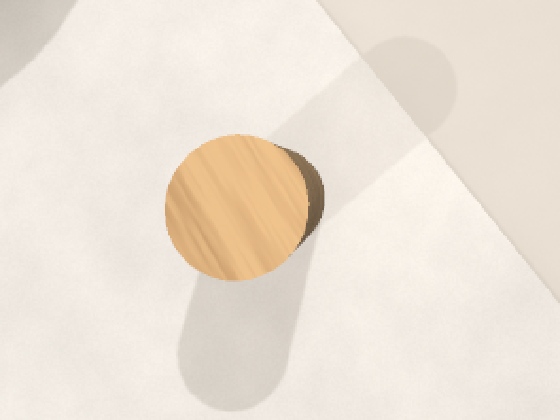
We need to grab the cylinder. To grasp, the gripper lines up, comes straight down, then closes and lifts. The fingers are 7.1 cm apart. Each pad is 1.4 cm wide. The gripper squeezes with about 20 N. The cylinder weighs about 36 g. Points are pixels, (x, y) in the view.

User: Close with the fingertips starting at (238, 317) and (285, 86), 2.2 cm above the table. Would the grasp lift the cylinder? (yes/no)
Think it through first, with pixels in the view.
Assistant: Way in: clear.
The fingers overlap it by 4.2 cm from their tips.
Width at the pads: 3.4 cm
Once gripped, the pads press on it head-on.
Weight: about 36 g
Center of mass: (258, 202), 0.1 cm horizontally from the middle of where it's gripped
The pads can hold that.
Answer: yes
